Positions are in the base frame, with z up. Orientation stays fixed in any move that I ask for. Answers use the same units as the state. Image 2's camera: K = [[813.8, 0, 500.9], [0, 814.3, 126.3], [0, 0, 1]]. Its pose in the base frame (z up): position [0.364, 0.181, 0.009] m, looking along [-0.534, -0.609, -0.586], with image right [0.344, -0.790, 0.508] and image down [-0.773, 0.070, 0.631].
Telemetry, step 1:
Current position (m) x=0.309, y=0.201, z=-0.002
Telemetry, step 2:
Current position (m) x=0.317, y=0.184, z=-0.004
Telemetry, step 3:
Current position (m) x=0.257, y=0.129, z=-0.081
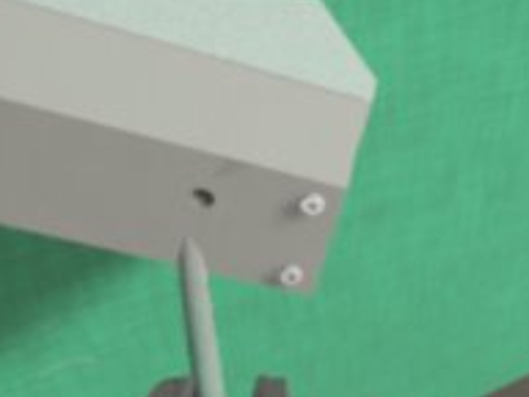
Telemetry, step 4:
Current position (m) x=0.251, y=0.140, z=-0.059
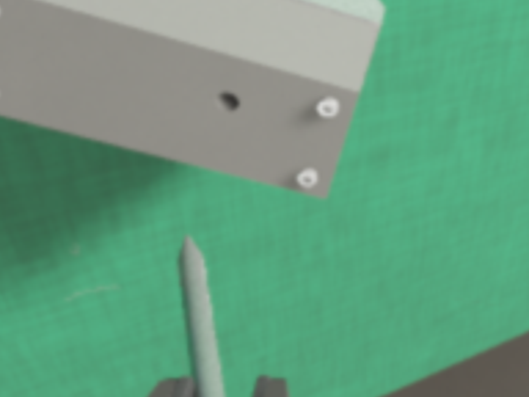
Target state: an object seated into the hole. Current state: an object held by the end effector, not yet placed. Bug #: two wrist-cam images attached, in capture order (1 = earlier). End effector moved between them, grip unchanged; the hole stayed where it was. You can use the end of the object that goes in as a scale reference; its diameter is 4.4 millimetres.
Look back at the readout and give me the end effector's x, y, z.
x=0.251, y=0.140, z=-0.059

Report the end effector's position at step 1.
x=0.309, y=0.201, z=-0.002

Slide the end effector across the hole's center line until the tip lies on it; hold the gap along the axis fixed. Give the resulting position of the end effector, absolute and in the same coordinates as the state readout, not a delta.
x=0.258, y=0.142, z=-0.060

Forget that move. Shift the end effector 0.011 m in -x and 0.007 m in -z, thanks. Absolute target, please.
x=0.240, y=0.140, z=-0.066
